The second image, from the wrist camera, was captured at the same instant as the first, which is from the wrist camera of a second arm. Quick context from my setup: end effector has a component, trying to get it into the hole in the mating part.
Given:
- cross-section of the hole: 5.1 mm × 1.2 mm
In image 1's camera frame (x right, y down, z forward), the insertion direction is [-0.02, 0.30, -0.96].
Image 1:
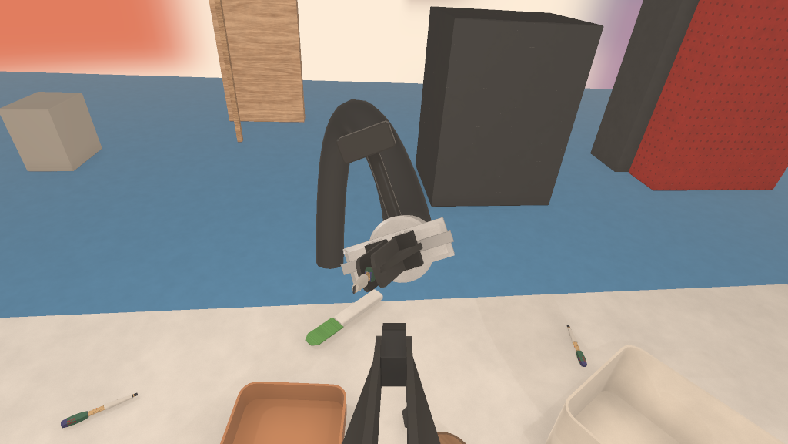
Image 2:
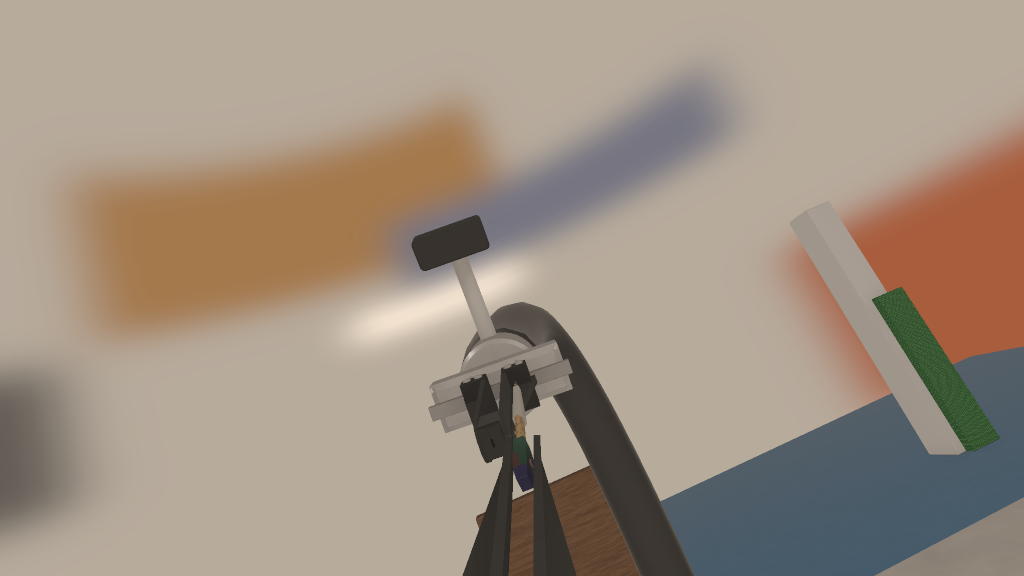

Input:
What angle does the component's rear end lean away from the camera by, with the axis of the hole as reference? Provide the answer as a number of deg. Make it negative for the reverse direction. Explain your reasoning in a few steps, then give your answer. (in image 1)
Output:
Tip at [353, 290]
50 mm back along its center line: [369, 275]
If it were straight, that would be at [363, 250]
The difference has a component of 22.0 px away from the camera
At about 1.57 px/mm, that's 22.0 / 1.57 = 14.0 mm
Its rear end leans asin(14.0 / 50) = 16° that way, so its tip points toward the camera
Final answer: 16
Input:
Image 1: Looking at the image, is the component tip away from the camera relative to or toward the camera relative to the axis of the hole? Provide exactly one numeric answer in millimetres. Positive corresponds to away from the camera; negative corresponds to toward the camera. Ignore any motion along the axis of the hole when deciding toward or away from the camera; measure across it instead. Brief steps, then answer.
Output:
Image 1: tip at [353, 290], hole at [394, 336]
Image 2: tip at [516, 383], hole at [492, 442]
Let g be the gap along the axis, d the offset away from image 1's camera, and s the offset to the right in image 1
s ≈ -21.9 mm
In image 1 it looks 20.1 mm out along the axis: 0.55 g - 0.83 d - 0.09 s = 20.1
In image 2 it looks -26.2 mm out along the axis: 0.3 g + 0.79 d + 0.53 s = -26.2
Solving: g = 3.2 mm, d = -19.7 mm
Final answer: -19.7
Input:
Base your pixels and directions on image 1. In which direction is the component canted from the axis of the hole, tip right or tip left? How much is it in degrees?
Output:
Left, 6 deg
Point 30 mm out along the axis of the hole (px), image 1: [395, 304]
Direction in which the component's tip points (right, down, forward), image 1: [-0.08, 0.00, -1.00]
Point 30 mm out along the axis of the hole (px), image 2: [490, 466]
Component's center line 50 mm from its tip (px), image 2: [522, 452]
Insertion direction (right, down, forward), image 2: [0.00, -0.01, 1.00]
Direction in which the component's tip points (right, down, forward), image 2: [-0.03, -0.31, 0.95]
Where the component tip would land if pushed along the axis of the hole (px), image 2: [516, 382]
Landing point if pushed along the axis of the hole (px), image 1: [352, 293]
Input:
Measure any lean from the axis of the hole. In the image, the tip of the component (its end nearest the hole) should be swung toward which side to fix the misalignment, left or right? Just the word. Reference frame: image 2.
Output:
right
